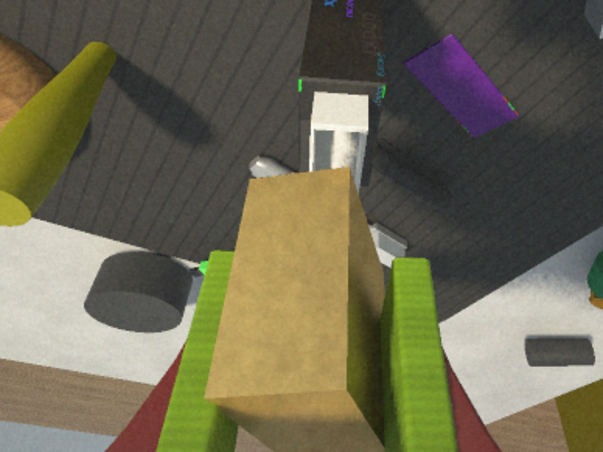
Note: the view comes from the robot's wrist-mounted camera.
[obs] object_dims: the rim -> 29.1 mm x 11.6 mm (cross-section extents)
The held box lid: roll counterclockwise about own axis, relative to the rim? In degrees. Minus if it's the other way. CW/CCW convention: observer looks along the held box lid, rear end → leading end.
+16
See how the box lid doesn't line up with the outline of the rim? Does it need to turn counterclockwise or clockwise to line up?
clockwise
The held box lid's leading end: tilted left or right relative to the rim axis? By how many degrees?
Left, 1 deg
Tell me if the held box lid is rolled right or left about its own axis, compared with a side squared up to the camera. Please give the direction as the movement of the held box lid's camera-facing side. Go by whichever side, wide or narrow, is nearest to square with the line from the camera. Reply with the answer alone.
Left
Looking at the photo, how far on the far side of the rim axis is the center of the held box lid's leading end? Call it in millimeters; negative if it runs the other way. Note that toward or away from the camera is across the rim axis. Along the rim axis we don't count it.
-9.5
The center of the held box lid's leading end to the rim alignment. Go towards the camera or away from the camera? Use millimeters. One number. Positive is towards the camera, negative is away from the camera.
-9.5
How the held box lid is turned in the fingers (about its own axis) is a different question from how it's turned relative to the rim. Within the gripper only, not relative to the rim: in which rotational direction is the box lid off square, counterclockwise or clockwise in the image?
Counterclockwise
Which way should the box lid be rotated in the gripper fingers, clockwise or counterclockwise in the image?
Clockwise
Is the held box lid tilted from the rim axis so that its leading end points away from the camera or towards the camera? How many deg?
Towards, 1 deg
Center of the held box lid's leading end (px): (324, 229)
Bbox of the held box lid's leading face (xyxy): [250, 165, 383, 277]
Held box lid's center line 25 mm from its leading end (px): (315, 395)
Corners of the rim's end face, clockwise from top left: (310, 122), (368, 127), (356, 210), (308, 207)
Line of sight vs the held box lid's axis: 59 deg
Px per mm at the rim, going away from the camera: 2.9
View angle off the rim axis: 51 deg
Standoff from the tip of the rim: 20.6 mm
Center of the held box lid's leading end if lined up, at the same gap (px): (330, 257)
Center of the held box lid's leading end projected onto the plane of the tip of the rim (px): (331, 141)
